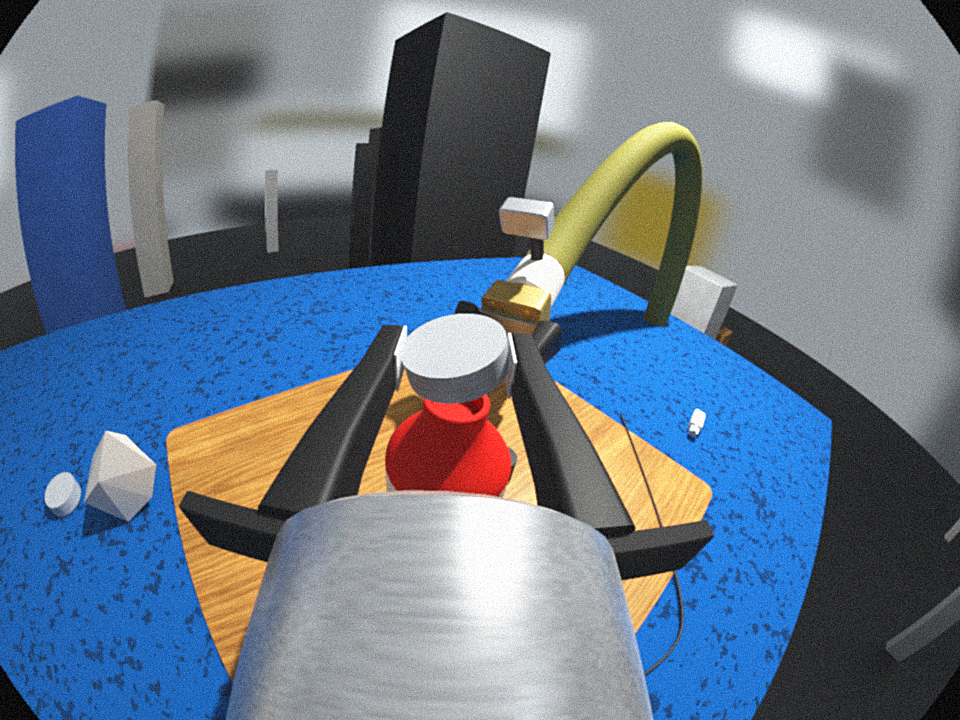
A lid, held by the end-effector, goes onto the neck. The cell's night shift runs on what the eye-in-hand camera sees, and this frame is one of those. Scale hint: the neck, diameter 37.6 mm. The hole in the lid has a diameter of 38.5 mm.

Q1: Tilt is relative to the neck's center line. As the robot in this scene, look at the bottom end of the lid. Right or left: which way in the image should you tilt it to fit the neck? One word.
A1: left
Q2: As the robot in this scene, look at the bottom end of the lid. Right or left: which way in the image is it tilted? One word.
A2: right
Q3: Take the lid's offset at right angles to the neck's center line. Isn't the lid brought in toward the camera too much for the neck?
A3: Yes
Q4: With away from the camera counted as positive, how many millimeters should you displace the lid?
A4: 30 mm
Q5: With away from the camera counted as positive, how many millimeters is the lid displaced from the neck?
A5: -30 mm
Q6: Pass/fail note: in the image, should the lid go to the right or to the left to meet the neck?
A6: To the right
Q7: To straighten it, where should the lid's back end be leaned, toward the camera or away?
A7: It should be leaned away from the camera.
